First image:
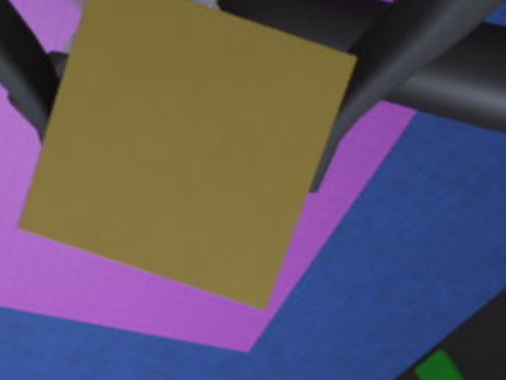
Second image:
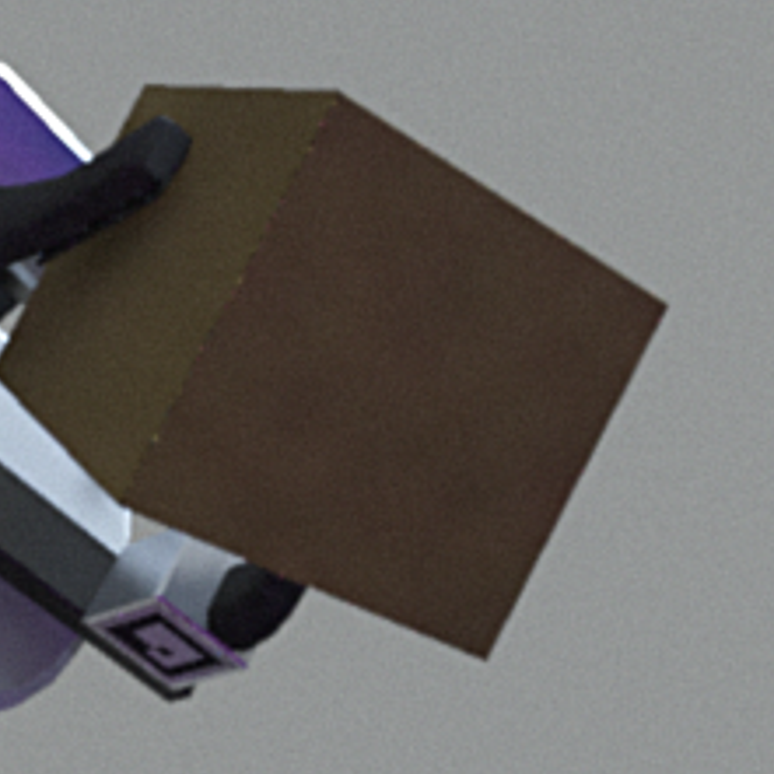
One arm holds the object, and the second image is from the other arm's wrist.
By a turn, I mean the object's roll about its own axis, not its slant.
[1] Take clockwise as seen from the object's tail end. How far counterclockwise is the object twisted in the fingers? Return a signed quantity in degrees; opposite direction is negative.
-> -16
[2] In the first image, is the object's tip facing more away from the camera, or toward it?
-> Away
